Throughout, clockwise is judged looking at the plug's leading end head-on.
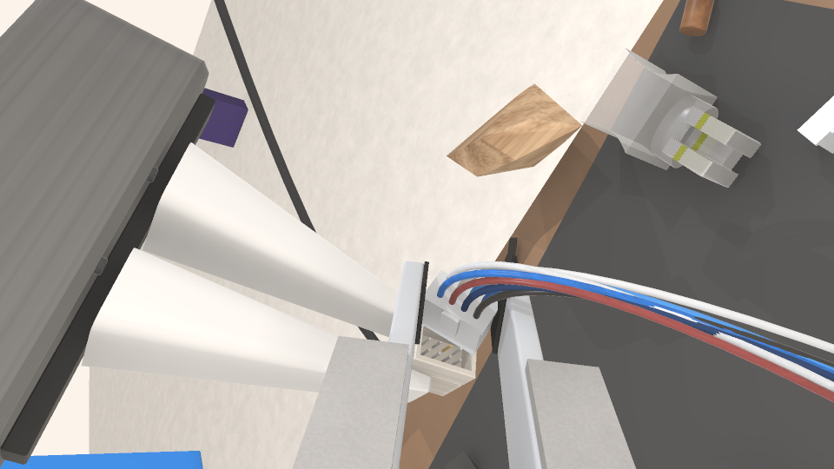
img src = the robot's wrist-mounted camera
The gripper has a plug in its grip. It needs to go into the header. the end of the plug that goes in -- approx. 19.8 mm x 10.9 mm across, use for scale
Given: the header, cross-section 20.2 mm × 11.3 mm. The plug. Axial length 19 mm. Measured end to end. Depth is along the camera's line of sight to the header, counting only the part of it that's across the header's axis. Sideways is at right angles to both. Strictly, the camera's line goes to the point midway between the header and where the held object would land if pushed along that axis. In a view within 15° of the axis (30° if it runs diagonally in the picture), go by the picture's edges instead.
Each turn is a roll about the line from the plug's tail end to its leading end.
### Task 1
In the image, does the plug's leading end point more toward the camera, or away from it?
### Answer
Away

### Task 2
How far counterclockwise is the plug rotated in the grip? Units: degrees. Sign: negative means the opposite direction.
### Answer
26

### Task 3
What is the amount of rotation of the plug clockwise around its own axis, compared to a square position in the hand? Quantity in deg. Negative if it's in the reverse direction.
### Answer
-26
